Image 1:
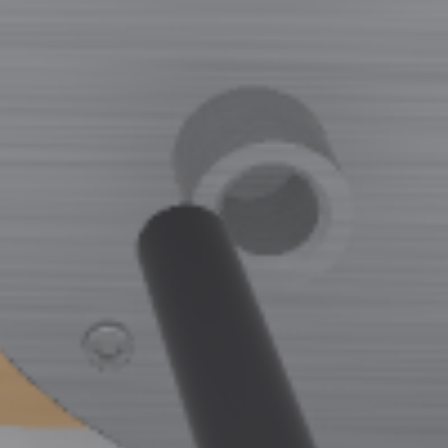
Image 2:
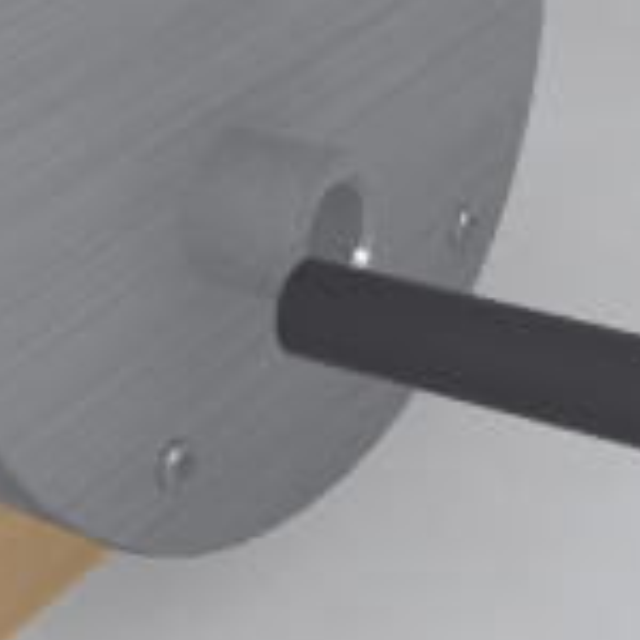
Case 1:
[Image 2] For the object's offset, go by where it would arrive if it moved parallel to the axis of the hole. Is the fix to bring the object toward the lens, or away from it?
Away from the lens, 4 mm.
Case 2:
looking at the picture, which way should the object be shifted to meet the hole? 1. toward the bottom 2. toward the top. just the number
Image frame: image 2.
2
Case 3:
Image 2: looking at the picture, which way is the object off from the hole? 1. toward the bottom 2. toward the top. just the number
1
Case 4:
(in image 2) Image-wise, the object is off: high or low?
Low
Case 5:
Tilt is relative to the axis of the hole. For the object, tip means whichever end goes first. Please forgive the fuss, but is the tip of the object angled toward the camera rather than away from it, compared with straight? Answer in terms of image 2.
Yes
